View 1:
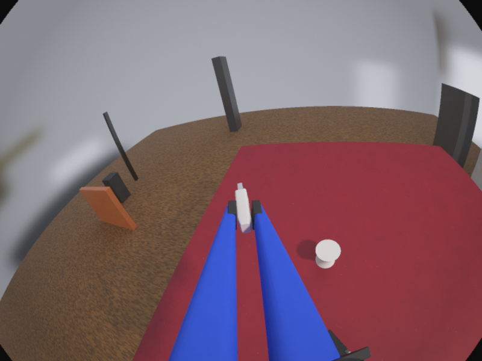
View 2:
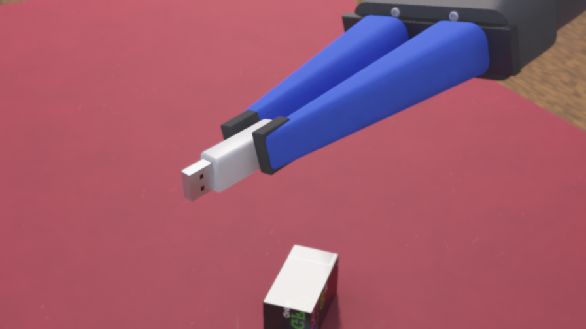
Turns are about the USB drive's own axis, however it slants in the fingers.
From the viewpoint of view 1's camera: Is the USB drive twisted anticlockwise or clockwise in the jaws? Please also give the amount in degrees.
12° anticlockwise

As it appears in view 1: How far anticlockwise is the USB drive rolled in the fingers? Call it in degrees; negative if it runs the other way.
+12

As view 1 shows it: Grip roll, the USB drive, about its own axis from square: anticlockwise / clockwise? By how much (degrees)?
12° anticlockwise

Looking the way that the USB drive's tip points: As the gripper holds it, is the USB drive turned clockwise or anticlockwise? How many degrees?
12° anticlockwise
